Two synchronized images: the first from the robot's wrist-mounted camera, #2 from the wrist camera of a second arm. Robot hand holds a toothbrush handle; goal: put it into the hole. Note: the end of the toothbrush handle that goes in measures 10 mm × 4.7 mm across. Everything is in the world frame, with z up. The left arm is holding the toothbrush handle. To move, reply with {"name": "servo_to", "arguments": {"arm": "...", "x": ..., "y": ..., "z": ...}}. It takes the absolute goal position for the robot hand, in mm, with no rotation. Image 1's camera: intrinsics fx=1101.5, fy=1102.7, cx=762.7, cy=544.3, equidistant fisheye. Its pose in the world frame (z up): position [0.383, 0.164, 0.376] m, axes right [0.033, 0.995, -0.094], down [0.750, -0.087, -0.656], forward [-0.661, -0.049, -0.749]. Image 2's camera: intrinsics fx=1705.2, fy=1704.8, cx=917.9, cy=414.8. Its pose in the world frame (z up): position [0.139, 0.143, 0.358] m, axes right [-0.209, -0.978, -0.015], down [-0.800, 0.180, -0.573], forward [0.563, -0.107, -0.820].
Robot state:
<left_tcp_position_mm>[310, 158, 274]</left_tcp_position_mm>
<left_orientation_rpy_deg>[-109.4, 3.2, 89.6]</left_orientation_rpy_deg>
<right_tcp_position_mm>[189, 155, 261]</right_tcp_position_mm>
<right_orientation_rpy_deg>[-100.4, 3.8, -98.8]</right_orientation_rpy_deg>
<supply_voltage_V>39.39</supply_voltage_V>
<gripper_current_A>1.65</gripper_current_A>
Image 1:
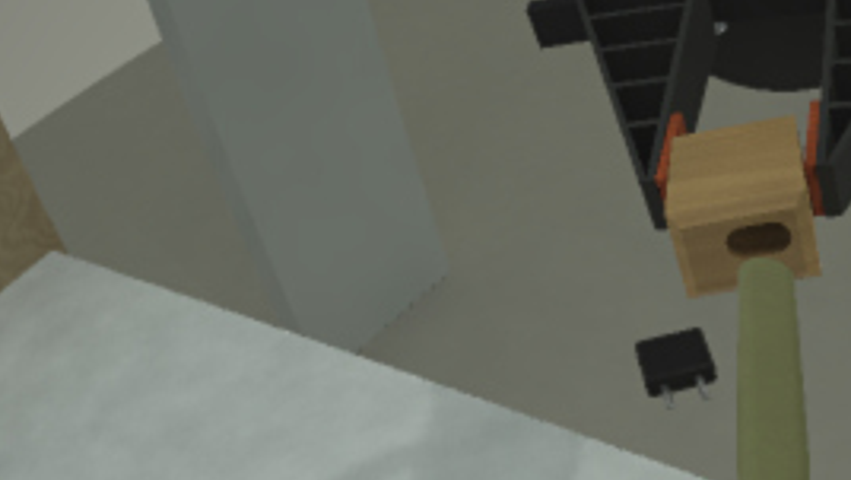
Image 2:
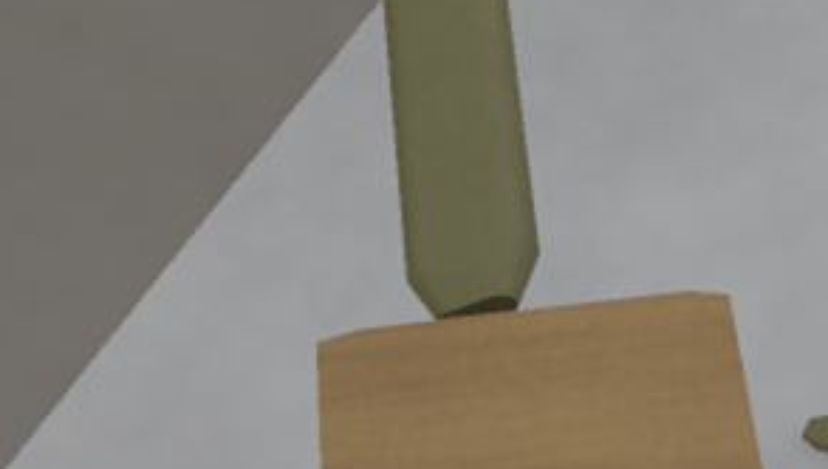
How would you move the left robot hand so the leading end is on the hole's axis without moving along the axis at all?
{"name": "servo_to", "arguments": {"arm": "left", "x": 310, "y": 157, "z": 276}}
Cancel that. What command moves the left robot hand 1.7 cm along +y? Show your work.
Now at [310, 158, 274]
Move by [0, 17, 0]
x: 310 + 0 = 310
y: 158 + 17 = 175
z: 274 + 0 = 274
Final answer: {"name": "servo_to", "arguments": {"arm": "left", "x": 310, "y": 175, "z": 274}}
